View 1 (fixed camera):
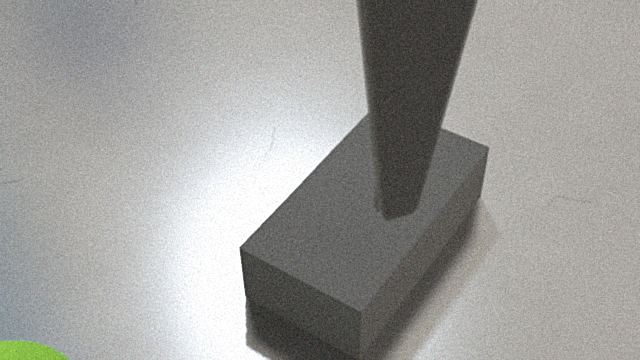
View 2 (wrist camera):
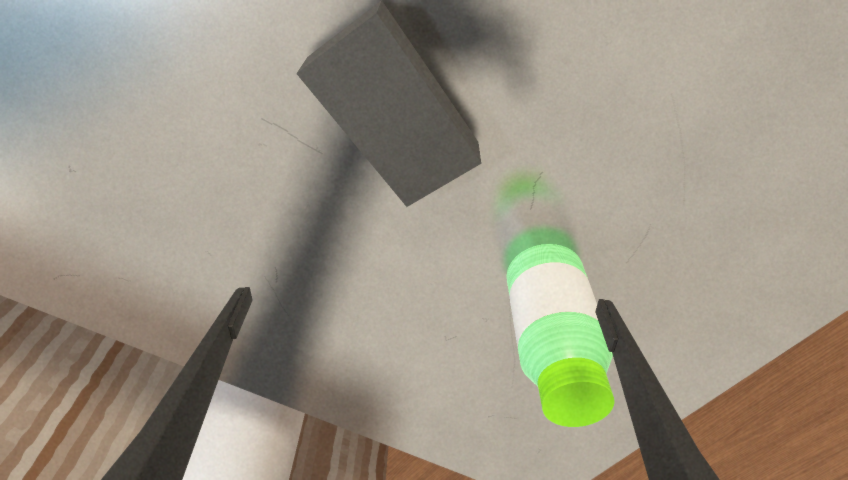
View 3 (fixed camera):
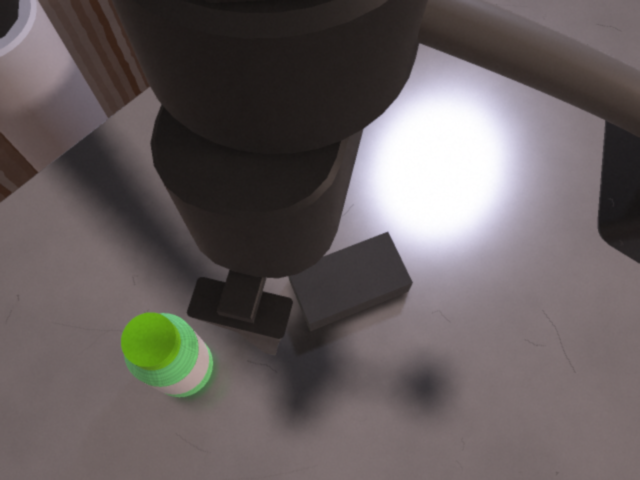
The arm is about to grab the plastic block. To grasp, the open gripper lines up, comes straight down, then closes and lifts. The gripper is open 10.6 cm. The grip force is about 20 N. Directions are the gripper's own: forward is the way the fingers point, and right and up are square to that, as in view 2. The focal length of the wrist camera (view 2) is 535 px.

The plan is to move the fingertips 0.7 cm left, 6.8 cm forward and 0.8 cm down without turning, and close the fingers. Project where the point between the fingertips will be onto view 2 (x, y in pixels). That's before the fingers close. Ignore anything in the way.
(410, 203)

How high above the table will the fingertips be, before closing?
2.6 cm

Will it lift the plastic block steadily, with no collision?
No.

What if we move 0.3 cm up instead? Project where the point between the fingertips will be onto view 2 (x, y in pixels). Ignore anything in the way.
(424, 291)

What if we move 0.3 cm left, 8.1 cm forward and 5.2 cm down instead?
(419, 268)

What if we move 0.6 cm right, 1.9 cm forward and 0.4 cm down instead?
(442, 270)

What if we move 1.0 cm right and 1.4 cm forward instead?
(455, 270)

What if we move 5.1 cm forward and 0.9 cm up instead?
(427, 189)

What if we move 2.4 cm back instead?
(421, 357)

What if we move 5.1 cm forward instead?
(426, 209)
